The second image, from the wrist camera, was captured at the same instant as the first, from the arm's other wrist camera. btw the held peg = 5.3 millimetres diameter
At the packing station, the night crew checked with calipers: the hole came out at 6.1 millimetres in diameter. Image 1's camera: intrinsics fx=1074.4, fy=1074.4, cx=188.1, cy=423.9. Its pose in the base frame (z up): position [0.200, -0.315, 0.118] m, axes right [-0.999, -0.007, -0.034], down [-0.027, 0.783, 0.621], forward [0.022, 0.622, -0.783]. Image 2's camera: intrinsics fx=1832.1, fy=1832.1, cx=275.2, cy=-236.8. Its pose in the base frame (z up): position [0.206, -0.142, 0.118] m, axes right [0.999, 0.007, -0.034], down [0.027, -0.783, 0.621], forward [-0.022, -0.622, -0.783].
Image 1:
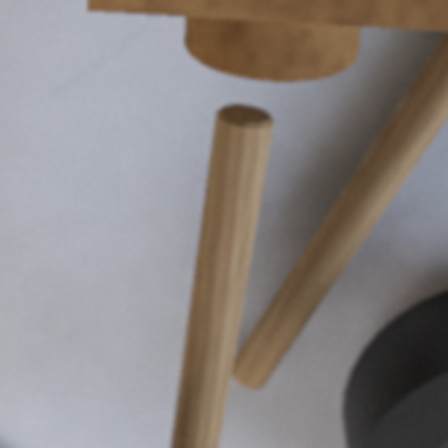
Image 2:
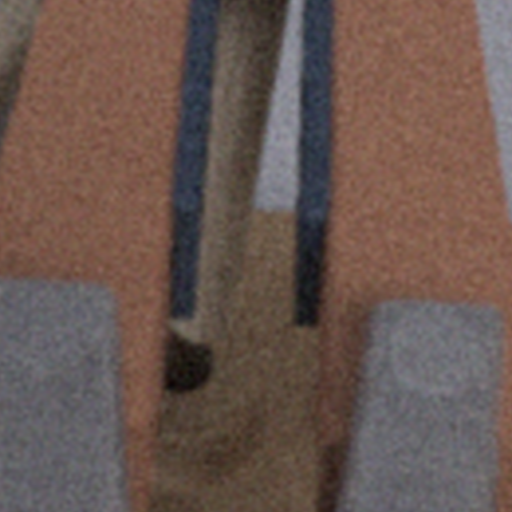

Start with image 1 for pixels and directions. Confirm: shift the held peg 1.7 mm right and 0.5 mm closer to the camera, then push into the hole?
No. Swing the held peg's rear end 4.1 degrees right and 3.0 degrees farther from the camera, pivoting on its tip. Then make that move, and push it straight in.
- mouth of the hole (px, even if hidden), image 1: (270, 51)
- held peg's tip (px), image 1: (245, 113)
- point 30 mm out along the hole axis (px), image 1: (244, 340)
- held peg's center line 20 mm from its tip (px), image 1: (216, 305)
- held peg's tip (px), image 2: (201, 317)
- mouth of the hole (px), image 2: (180, 362)
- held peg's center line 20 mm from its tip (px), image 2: (224, 178)
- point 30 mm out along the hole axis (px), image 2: (185, 138)
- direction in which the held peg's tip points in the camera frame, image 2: [-0.11, 0.74, 0.66]
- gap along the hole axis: 5.9 mm
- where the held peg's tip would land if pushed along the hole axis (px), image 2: (200, 357)
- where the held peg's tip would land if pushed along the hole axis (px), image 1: (250, 47)
